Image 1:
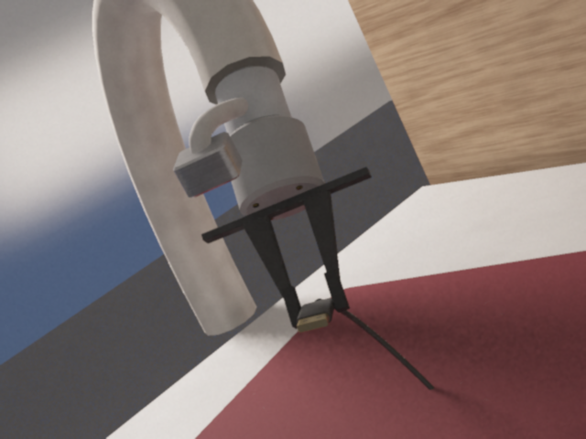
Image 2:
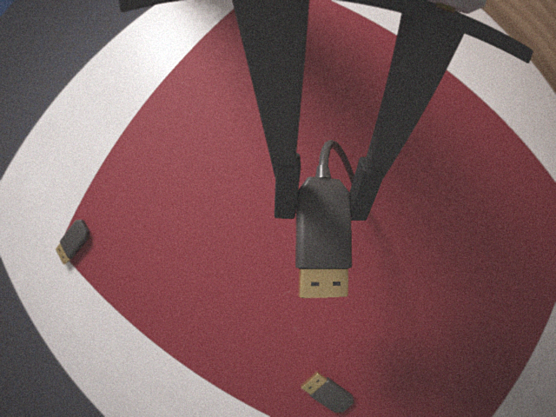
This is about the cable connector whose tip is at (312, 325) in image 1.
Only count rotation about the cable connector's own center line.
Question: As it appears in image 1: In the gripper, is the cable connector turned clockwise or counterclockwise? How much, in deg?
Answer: 6.8° clockwise
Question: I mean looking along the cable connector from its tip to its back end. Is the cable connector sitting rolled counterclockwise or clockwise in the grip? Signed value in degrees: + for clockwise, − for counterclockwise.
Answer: 6.8
